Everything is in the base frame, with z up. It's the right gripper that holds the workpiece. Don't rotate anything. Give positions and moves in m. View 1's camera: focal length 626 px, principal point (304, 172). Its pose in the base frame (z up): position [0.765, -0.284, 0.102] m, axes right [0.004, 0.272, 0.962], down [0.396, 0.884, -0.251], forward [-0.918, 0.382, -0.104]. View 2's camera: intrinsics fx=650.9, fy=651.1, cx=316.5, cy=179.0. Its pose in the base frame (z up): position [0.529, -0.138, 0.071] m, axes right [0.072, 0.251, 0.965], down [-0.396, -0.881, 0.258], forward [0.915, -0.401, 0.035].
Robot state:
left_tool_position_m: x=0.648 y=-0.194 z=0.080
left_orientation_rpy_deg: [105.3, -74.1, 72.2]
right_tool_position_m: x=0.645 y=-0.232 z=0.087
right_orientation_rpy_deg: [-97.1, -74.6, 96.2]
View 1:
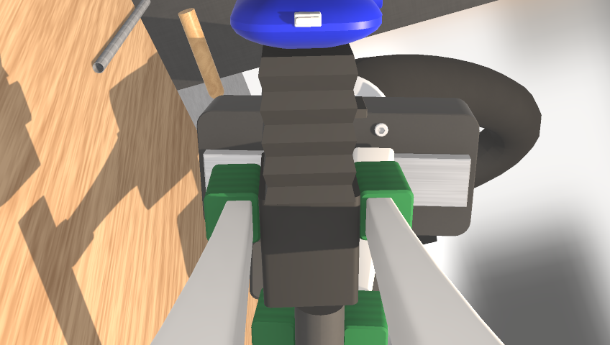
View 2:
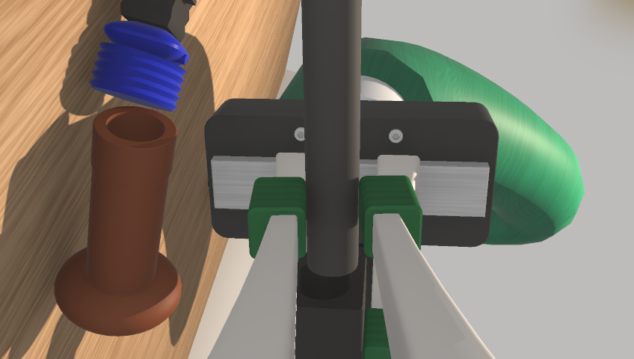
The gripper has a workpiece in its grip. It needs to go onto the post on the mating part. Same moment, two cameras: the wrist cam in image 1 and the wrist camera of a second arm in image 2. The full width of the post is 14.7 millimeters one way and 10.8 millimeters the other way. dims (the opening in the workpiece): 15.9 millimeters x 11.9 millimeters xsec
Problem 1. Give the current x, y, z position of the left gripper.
x=0.648 y=-0.194 z=0.080
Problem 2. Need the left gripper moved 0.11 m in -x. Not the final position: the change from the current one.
x=-0.110 y=0.000 z=0.000
